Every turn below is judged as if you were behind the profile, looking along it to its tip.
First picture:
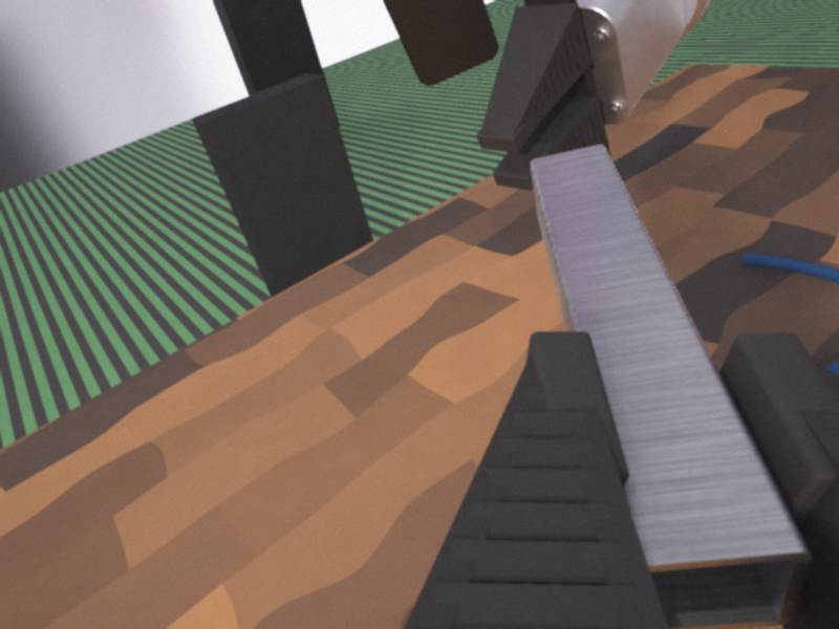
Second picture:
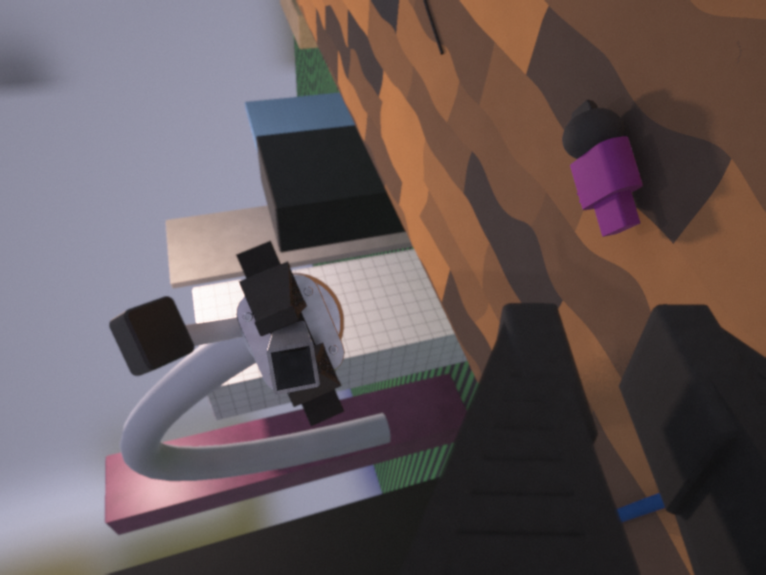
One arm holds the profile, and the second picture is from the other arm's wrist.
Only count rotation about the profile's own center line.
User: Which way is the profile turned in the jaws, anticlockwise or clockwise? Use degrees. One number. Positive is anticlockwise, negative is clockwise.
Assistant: 14
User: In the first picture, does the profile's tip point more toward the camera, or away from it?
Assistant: Away
